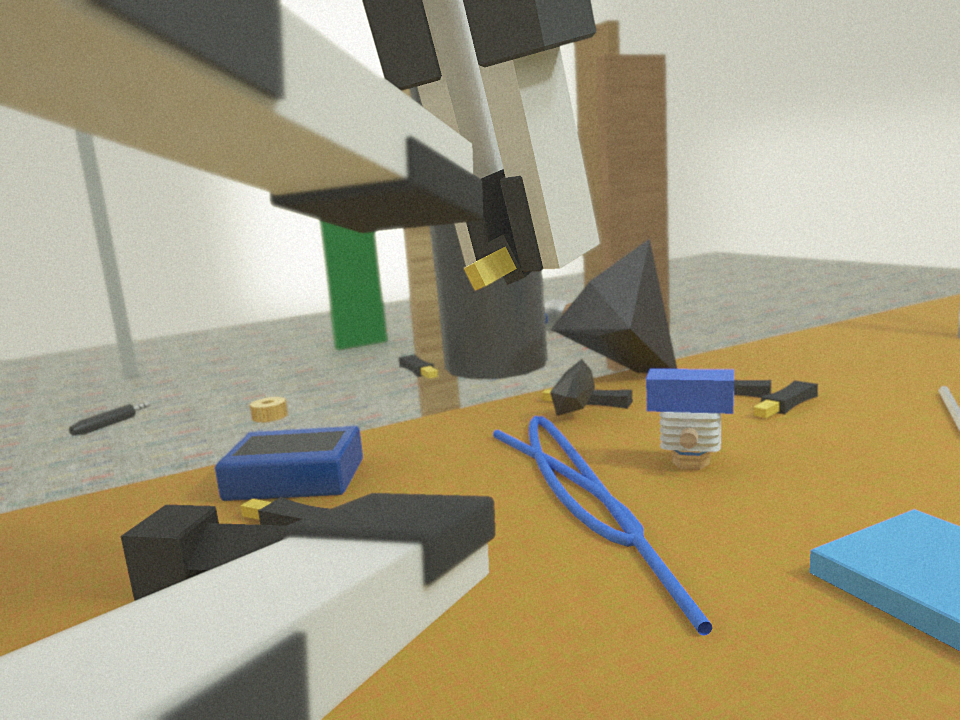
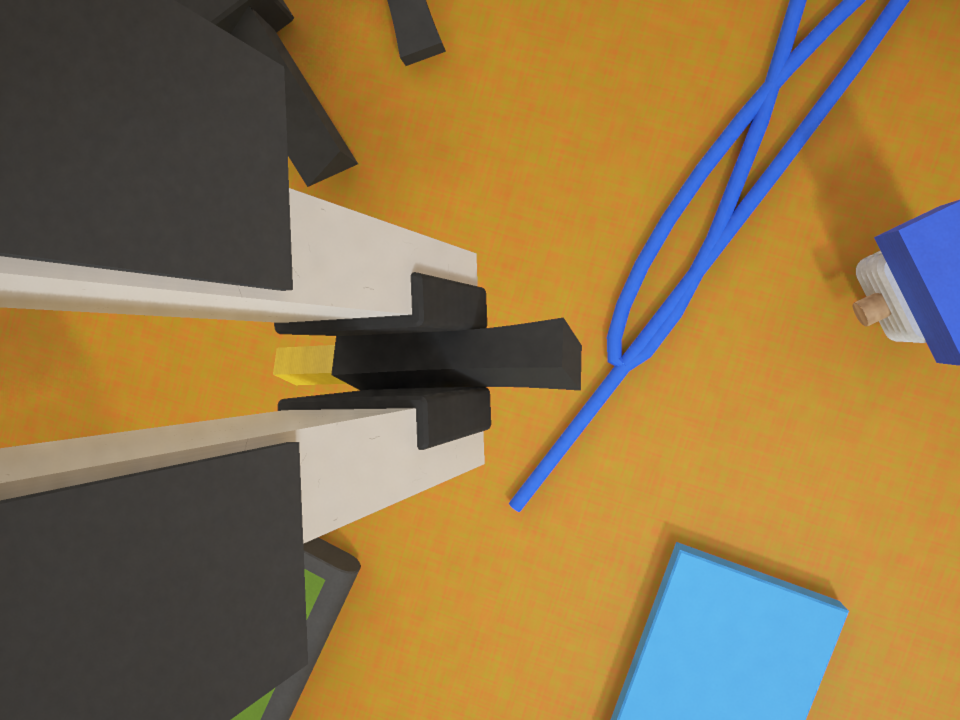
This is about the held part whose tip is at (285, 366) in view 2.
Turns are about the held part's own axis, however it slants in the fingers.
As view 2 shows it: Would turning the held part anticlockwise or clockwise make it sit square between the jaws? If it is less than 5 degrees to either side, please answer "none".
Anticlockwise
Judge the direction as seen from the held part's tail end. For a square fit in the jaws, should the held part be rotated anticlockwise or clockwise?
Anticlockwise
